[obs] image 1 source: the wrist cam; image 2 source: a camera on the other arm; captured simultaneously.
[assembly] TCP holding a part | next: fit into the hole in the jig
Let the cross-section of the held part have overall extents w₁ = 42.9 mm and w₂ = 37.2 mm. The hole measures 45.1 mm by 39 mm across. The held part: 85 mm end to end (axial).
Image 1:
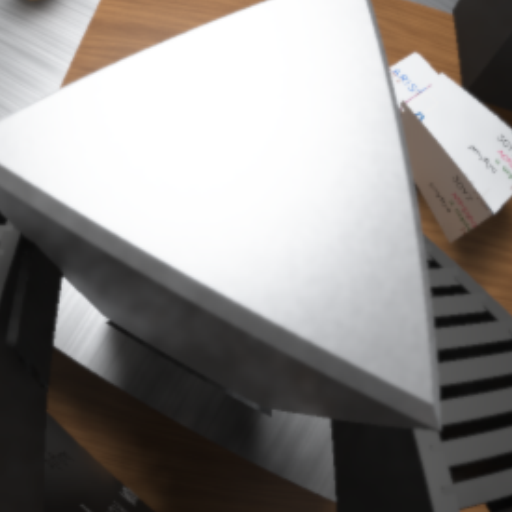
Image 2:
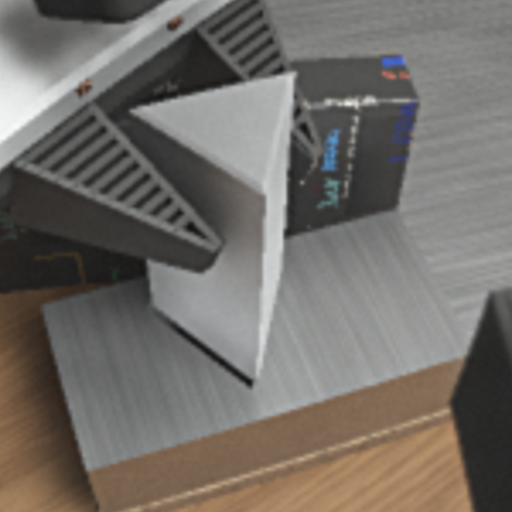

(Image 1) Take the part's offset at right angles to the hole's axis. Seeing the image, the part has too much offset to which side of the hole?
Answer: The left
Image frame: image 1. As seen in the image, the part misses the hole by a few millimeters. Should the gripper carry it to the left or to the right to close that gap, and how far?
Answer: To the right, 1.3 mm
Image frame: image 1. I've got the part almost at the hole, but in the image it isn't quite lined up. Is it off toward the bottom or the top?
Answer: top
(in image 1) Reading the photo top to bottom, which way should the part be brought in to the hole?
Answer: Toward the bottom
